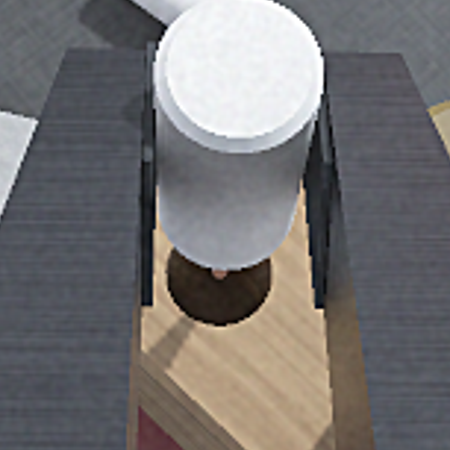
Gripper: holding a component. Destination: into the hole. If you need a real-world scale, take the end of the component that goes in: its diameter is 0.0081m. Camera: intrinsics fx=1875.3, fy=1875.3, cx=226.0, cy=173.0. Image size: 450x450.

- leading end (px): (219, 271)

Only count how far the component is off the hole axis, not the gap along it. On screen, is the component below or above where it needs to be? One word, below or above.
below

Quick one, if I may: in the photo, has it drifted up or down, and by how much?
Down, 0.9 mm

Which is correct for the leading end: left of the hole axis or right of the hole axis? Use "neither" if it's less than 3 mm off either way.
neither

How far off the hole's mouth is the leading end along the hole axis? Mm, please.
Can't tell exactly when looking along the axis: about 0 to 21 mm. A look from the side would help.
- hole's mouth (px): (219, 273)
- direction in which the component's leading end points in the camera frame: [-0.03, 0.31, 0.95]
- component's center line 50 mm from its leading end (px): (233, 125)
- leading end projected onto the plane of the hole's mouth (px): (218, 281)
